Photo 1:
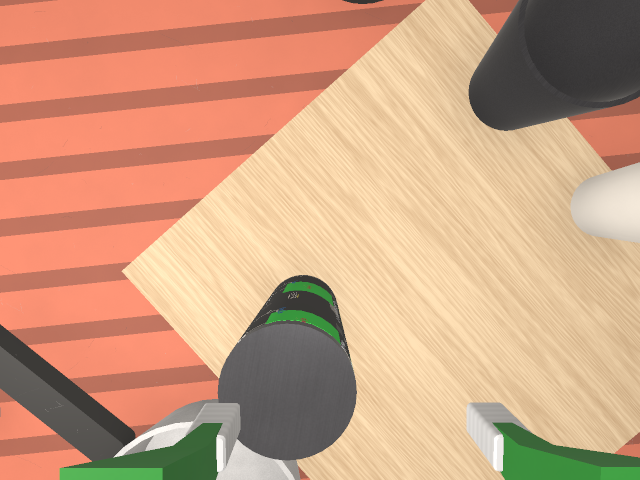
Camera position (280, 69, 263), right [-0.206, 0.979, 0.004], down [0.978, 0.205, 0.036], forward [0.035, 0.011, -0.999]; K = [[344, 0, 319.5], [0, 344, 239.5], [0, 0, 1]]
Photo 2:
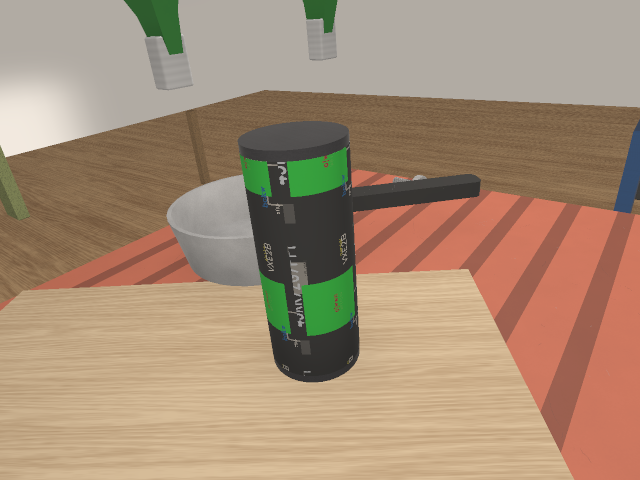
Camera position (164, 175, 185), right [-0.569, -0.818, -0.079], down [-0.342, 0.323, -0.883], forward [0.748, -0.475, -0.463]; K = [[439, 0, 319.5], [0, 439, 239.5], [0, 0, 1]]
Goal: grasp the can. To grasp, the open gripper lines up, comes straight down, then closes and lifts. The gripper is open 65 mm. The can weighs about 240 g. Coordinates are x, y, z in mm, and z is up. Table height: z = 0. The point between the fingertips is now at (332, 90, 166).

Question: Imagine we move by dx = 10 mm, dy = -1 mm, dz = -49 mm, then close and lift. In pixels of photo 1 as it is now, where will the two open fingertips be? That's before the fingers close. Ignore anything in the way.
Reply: (258, 377) and (409, 376)

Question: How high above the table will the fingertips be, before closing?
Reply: 116 mm

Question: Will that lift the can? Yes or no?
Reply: No

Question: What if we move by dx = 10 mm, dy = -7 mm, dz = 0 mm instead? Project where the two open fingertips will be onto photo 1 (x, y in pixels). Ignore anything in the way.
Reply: (208, 446) and (432, 445)

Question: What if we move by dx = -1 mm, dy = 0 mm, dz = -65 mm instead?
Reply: (271, 340) and (408, 340)

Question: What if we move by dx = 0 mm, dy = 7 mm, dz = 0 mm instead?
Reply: (263, 422) and (488, 421)

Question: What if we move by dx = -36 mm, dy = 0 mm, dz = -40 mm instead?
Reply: (280, 276) and (443, 276)
